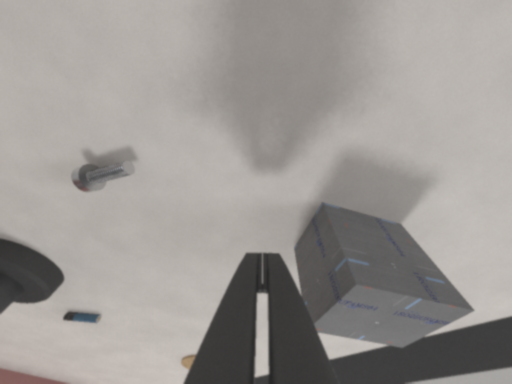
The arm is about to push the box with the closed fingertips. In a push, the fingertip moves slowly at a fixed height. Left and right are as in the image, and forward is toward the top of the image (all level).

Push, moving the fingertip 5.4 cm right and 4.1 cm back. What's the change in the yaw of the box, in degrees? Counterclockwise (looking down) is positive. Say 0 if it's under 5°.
21
